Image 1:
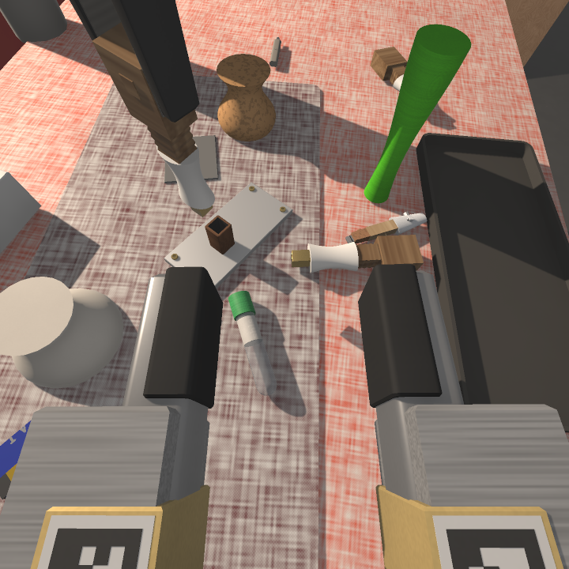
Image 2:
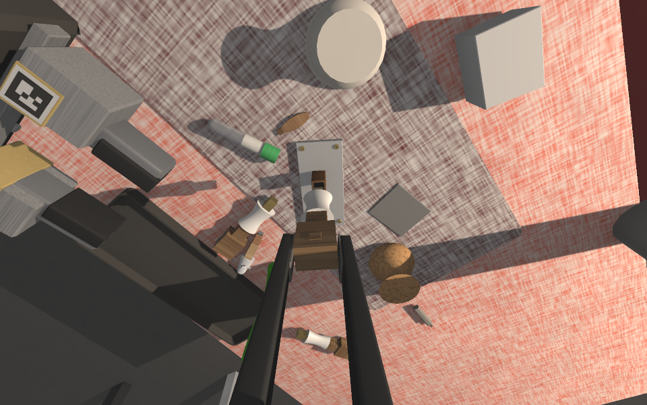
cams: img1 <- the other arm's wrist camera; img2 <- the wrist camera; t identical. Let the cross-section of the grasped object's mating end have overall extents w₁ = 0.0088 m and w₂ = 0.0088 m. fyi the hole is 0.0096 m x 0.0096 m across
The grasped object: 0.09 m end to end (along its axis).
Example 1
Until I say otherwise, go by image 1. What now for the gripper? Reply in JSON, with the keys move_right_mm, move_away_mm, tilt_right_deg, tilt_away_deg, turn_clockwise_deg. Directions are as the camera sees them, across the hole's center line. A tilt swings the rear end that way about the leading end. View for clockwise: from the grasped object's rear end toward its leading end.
{"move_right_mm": 6.5, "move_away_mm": 4.2, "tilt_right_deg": 4, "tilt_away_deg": 2, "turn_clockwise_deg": 1}
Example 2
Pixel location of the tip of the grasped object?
[202, 209]
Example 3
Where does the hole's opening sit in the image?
[218, 225]
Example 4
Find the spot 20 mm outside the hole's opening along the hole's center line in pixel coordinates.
[213, 205]
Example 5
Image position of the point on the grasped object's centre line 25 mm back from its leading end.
[190, 179]
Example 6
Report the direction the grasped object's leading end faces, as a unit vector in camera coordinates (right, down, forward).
[0.01, 0.38, 0.92]
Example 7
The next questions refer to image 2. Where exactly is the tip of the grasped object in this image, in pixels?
[318, 192]
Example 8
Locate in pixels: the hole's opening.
[318, 187]
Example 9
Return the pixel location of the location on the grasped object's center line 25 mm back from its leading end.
[317, 205]
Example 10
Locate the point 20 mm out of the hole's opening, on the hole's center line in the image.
[318, 198]
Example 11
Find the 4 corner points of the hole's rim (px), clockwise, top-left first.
[313, 182], [323, 182], [324, 191], [313, 192]
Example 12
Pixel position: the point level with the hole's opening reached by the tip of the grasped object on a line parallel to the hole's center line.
[318, 179]
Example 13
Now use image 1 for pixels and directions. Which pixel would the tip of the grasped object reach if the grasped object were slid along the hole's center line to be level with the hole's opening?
[209, 232]
